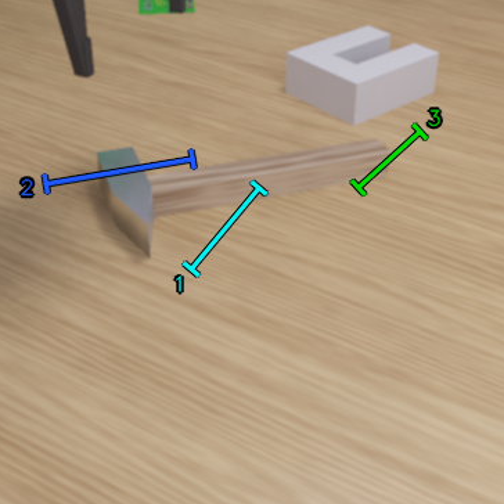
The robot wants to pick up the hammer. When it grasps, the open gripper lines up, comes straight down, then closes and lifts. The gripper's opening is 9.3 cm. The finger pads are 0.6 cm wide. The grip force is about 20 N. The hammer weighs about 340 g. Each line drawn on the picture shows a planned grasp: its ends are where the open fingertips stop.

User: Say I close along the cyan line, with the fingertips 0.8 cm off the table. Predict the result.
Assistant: A finger hits the hammer on the way in.
